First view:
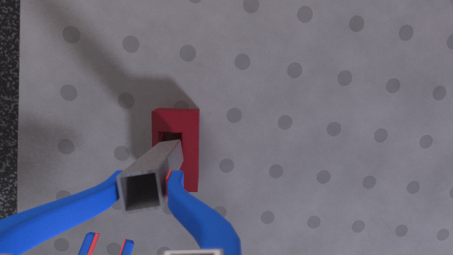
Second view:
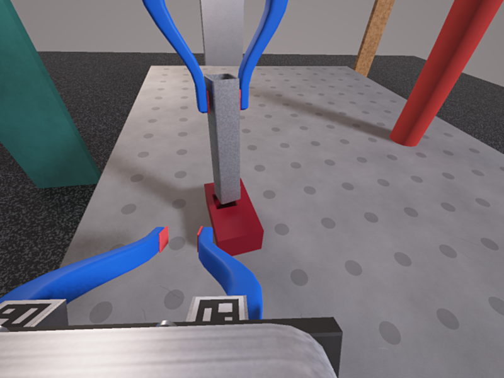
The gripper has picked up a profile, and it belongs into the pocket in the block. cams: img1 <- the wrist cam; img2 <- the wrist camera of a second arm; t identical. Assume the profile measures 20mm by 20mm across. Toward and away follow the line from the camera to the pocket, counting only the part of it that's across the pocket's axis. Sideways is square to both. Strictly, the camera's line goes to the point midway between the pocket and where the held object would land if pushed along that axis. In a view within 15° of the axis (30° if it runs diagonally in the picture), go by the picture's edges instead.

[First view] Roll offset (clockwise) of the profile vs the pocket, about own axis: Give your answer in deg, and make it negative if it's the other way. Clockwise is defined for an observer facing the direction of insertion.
-9
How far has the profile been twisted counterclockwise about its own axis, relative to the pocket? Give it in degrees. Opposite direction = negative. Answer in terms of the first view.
9
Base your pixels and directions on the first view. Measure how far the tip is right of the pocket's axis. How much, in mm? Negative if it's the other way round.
4.2
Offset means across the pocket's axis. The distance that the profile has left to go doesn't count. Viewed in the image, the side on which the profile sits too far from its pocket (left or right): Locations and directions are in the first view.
Right
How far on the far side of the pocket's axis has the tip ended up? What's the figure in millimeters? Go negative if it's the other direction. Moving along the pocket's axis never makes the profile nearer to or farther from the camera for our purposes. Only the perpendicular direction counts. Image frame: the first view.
3.6
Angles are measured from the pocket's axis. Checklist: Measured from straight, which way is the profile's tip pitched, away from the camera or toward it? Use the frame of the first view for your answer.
The tip is pitched 5° away from the camera.
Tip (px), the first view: [170, 151]
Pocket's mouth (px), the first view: [170, 143]
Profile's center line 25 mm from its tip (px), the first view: [166, 157]
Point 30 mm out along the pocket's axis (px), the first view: [165, 152]
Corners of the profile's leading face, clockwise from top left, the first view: [157, 142], [180, 139], [183, 161], [161, 164]
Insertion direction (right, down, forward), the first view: [-0.08, -0.17, 0.98]
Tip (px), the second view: [227, 195]
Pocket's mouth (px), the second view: [224, 199]
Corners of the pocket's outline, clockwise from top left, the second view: [213, 194], [231, 191], [236, 204], [216, 208]
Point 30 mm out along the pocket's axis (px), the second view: [223, 177]
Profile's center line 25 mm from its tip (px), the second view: [226, 174]
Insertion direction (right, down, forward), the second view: [-0.05, 0.73, 0.68]
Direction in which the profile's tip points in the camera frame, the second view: [-0.03, 0.79, 0.61]
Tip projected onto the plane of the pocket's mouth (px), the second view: [227, 202]
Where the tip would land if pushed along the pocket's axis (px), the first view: [172, 148]
